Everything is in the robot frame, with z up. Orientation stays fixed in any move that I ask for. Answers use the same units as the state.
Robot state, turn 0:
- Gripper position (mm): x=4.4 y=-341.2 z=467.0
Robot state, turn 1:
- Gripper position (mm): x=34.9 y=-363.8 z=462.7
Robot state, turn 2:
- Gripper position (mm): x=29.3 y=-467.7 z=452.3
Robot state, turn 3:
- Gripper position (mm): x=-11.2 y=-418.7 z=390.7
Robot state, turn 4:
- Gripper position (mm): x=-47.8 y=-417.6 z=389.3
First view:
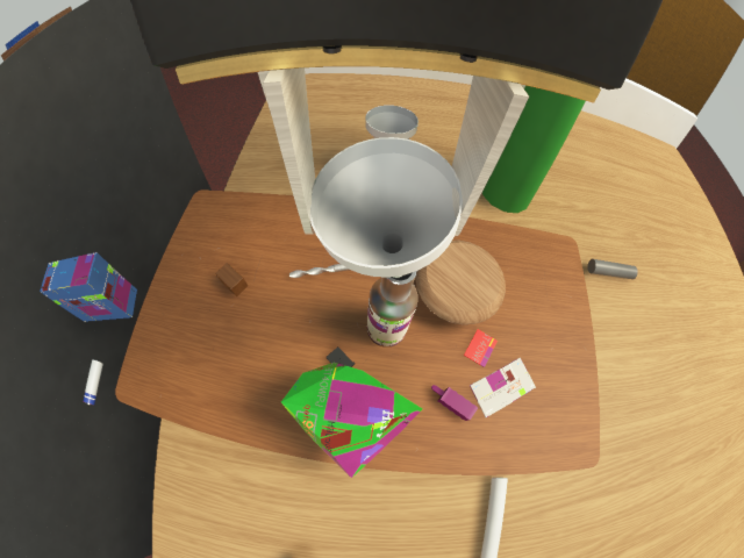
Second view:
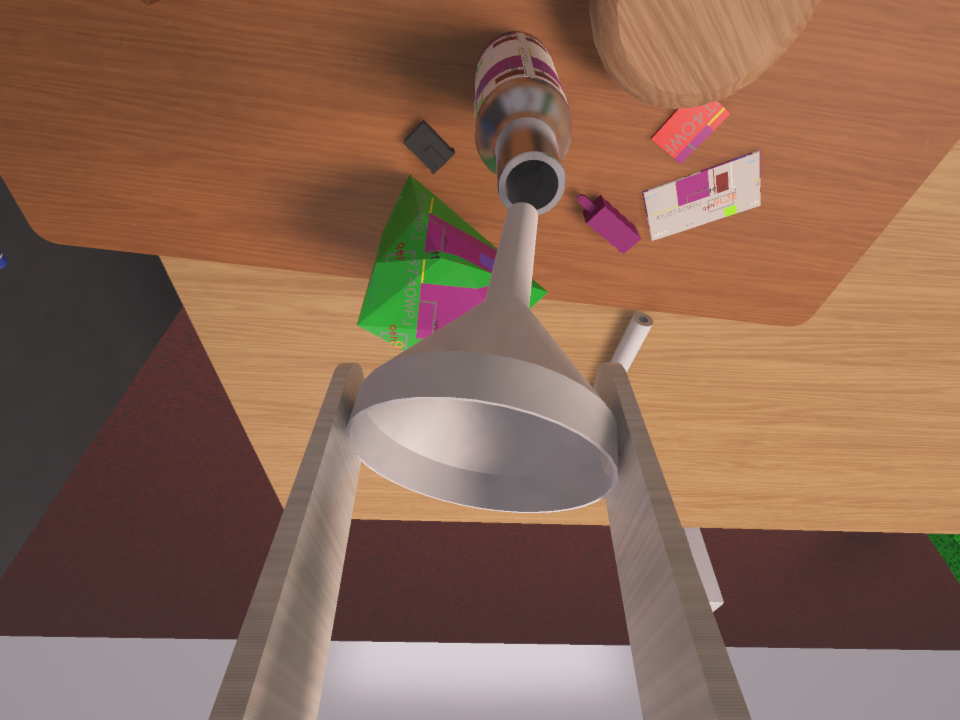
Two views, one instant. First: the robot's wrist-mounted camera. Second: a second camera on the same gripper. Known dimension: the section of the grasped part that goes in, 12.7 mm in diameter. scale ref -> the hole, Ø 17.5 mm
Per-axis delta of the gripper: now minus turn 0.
x=-52.2 y=-76.4 z=-77.7
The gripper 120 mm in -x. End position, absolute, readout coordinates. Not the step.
x=-167.8 y=-417.6 z=389.3
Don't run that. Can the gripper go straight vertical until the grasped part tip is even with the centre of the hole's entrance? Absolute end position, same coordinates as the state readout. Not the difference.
x=-47.8 y=-417.6 z=380.8
